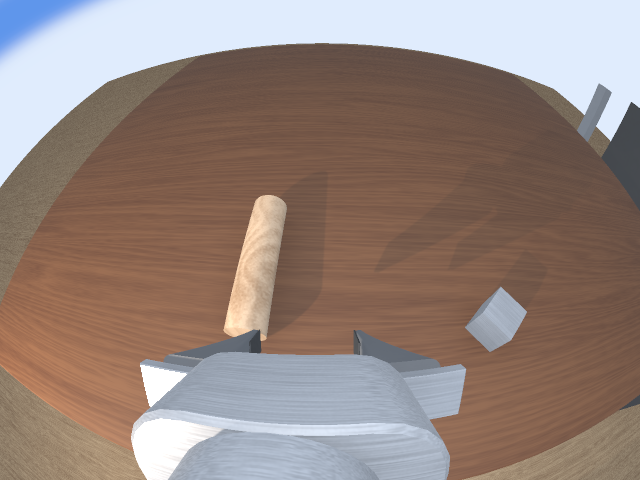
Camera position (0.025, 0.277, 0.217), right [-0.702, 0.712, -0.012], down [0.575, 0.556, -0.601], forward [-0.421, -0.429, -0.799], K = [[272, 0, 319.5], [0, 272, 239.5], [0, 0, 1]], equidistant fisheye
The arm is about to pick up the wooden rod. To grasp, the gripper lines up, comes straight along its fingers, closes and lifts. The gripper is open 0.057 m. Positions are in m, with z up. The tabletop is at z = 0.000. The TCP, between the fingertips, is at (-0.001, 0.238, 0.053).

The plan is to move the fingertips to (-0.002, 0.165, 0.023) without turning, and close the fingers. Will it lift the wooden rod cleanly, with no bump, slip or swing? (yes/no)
yes

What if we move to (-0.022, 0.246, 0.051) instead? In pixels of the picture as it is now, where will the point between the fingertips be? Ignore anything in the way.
(340, 328)

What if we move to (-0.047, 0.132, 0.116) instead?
(243, 148)
